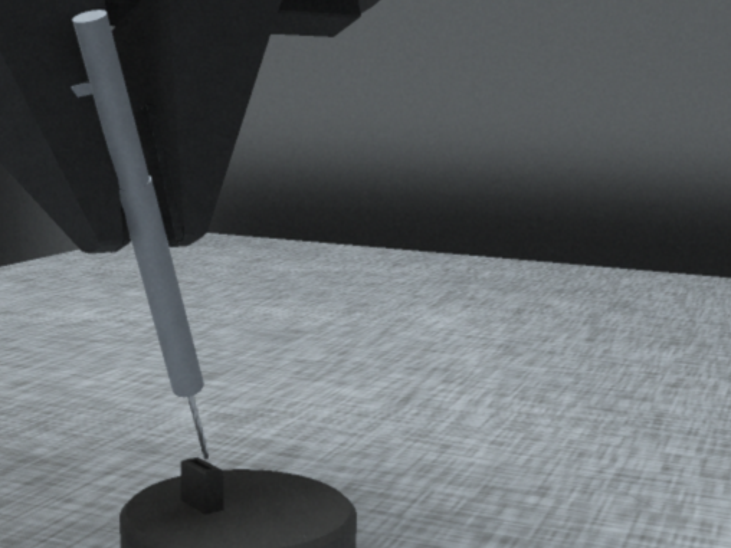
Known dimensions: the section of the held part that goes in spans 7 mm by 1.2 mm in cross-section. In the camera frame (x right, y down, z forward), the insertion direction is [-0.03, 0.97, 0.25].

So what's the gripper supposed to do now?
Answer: Swing the held part's top 12.4° right and 13.3° away from the camera, pivoting on its tip. Roll it 27.9° counterclockwise, as seen from its top. Move the held part 0.8 mm left and 2.0 mm away from the camera. Then push it straight in.
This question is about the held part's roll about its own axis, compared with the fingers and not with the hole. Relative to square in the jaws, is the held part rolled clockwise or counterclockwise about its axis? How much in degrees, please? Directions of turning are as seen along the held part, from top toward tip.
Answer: 27.2° clockwise
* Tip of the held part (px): (205, 451)
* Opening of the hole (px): (201, 464)
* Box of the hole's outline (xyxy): [189, 459, 213, 469]
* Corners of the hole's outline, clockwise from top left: (189, 460), (196, 459), (213, 468), (207, 469)
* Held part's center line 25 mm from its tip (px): (178, 349)
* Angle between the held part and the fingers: 33.2°
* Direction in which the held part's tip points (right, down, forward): [0.16, 0.86, 0.48]
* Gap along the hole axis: 3.5 mm
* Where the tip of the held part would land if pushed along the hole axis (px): (205, 467)
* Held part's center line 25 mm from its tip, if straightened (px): (204, 337)
